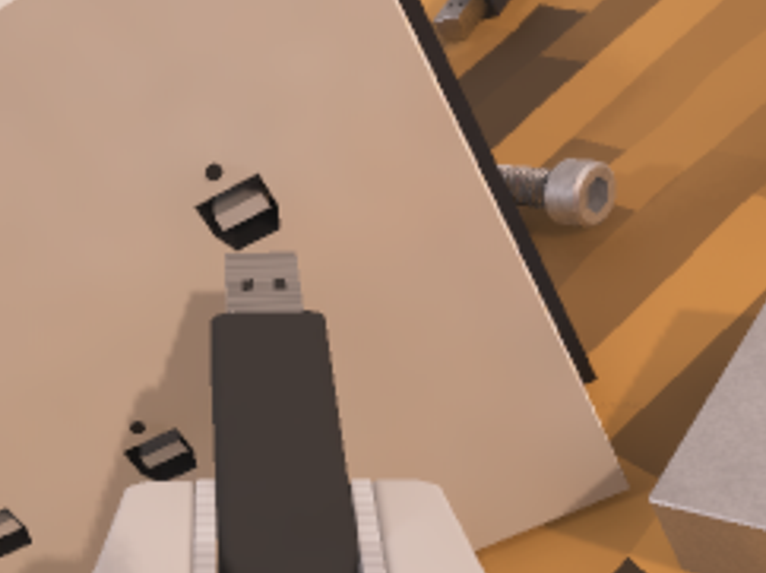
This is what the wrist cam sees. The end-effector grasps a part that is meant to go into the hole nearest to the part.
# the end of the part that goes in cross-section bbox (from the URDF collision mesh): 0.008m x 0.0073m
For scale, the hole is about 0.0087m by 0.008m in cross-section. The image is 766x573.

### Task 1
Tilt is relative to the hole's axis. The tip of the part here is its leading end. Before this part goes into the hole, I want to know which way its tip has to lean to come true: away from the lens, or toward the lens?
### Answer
Away from the lens

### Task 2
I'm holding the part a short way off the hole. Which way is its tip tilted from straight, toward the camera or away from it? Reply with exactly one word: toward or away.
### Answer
toward

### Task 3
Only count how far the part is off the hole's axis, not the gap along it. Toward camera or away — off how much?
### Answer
3 mm away from the camera.

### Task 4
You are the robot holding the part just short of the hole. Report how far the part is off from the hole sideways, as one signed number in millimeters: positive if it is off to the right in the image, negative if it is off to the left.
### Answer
+1 mm

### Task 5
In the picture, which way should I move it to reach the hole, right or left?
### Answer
left

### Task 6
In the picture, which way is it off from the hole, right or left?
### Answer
right

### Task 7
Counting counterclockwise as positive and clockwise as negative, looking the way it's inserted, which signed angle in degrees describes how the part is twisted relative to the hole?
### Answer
-30°
